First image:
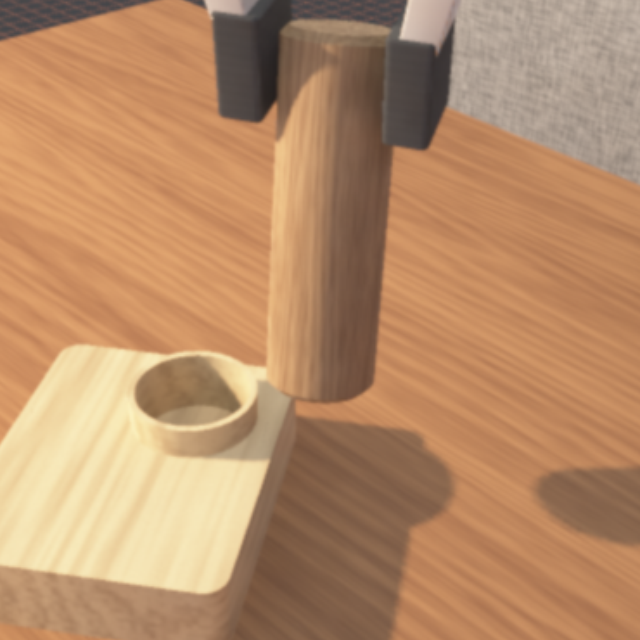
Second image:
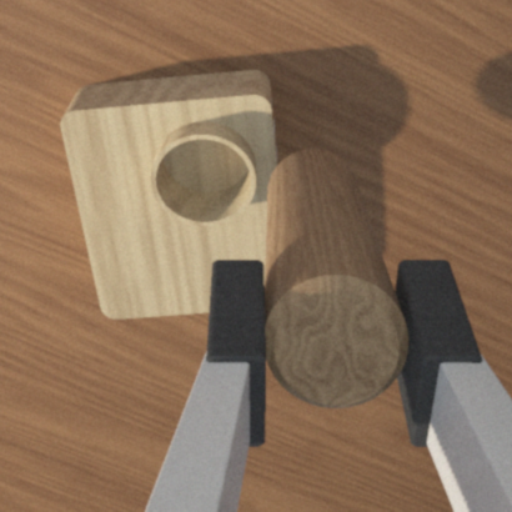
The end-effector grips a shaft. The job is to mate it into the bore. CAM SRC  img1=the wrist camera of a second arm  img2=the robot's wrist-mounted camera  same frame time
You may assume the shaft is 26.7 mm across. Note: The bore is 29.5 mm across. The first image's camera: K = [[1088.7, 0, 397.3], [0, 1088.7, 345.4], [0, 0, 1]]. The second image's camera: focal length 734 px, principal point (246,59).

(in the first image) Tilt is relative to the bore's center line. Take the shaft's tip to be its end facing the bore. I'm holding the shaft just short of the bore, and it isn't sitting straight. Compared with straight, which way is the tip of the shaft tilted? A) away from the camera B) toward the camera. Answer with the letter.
B
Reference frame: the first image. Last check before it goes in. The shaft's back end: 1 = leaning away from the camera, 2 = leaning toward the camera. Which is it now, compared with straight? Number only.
1
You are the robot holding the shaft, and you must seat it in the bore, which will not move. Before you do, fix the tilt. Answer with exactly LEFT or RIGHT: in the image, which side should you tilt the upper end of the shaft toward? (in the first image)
LEFT
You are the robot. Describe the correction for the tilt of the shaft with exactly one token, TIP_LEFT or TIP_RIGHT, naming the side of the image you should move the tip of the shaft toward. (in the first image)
TIP_RIGHT
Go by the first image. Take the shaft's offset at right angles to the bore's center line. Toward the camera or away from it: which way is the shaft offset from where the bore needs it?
Toward
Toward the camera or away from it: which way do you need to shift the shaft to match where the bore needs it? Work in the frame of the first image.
Away
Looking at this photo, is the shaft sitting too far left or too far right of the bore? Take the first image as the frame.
It's sitting too far right.
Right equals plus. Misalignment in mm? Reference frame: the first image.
31.7 mm
